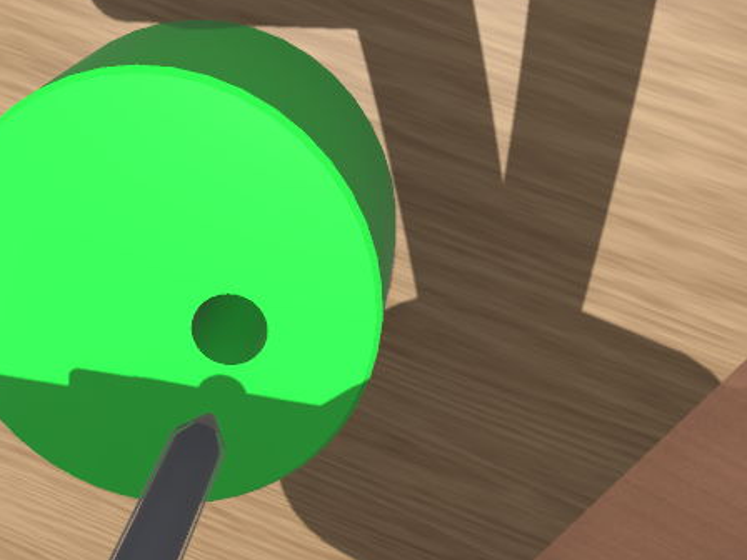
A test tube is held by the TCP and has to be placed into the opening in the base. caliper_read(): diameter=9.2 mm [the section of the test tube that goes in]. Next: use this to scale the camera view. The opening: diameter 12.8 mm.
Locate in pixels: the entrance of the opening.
(228, 330)
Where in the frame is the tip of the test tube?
(209, 418)
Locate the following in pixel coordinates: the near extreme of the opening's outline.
(243, 296)
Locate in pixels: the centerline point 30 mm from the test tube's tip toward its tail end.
(157, 534)
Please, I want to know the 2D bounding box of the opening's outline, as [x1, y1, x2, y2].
[191, 293, 267, 365]
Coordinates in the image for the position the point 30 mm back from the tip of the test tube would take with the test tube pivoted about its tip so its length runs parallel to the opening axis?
(160, 535)
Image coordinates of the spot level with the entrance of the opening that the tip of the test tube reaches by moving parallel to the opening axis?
(223, 385)
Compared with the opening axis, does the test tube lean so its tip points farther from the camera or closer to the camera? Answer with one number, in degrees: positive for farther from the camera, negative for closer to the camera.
0
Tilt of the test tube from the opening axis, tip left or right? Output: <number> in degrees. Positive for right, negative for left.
1
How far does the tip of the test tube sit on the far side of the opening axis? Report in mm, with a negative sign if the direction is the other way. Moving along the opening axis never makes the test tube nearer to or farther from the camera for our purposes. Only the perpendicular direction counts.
10.2
